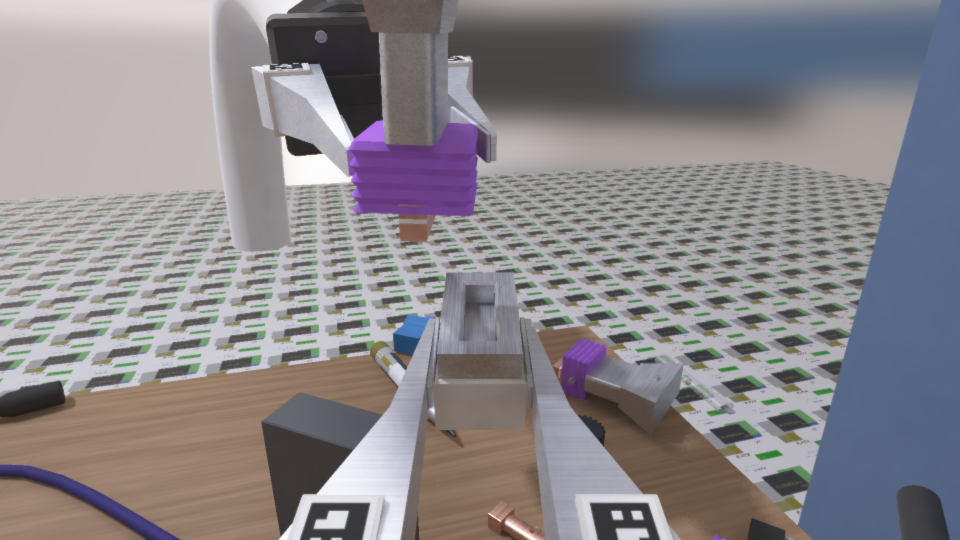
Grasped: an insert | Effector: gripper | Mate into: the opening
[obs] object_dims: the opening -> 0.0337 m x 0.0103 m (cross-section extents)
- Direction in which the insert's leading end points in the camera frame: [-0.03, 0.91, 0.42]
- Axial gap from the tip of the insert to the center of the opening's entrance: 32.2 mm
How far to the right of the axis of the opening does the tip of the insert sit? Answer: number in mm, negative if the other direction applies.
-17.7
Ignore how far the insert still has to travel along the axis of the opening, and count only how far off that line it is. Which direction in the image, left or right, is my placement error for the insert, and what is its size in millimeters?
Left, 17.7 mm
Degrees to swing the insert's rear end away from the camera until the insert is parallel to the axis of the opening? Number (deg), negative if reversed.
-4
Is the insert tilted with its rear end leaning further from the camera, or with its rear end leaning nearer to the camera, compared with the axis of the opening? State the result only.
Further
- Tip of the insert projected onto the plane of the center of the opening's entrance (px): (426, 314)
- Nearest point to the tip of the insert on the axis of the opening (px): (479, 218)
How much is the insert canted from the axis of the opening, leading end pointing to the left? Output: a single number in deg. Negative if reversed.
2
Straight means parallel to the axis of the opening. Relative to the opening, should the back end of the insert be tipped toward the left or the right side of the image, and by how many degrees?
Toward the left side, 2 degrees
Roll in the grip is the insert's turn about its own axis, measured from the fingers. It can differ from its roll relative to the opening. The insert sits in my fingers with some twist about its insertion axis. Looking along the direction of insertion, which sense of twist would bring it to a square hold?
Counterclockwise
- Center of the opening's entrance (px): (479, 308)
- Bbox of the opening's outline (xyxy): [462, 282, 497, 338]
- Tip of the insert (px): (420, 223)
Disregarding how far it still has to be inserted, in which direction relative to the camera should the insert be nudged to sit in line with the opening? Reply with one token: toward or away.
away
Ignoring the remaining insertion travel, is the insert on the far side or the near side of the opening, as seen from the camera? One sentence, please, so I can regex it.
It is on the near side.
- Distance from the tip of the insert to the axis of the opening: 17.9 mm
